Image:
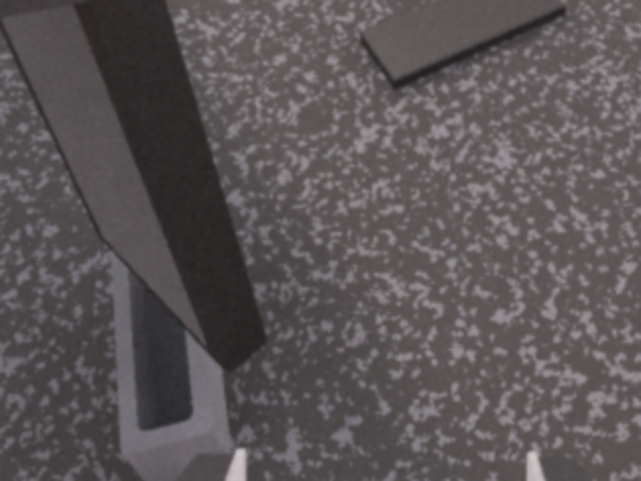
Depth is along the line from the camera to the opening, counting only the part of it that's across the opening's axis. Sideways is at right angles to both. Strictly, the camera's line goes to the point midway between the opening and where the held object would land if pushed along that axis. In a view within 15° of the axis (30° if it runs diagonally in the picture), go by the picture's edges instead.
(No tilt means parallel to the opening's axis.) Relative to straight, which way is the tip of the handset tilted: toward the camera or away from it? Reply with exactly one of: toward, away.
toward
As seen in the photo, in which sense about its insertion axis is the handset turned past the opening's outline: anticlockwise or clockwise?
anticlockwise
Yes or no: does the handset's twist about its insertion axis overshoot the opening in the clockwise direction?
No
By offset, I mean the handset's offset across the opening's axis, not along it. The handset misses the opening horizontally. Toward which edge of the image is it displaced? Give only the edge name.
right
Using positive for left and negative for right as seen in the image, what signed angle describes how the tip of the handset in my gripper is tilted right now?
2°
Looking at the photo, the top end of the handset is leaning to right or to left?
right
